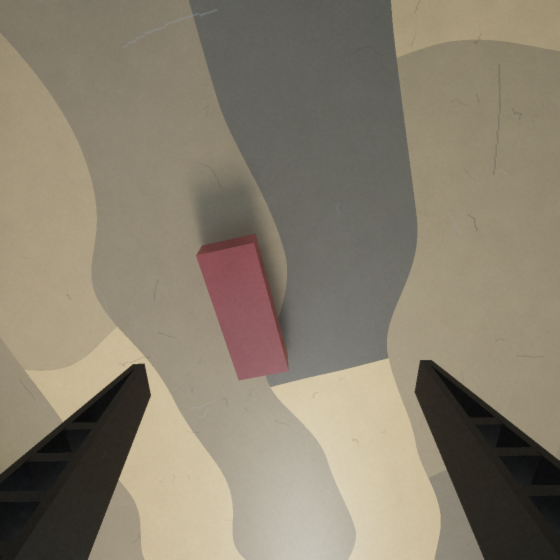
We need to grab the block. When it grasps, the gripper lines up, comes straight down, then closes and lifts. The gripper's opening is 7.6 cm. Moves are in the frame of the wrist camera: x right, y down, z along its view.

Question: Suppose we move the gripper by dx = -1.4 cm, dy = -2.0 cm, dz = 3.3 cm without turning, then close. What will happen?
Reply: It's held firmly, and lifts cleanly.

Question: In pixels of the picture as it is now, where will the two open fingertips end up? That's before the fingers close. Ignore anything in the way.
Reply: (143, 301) and (347, 298)

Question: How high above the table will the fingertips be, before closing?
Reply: 0.8 cm
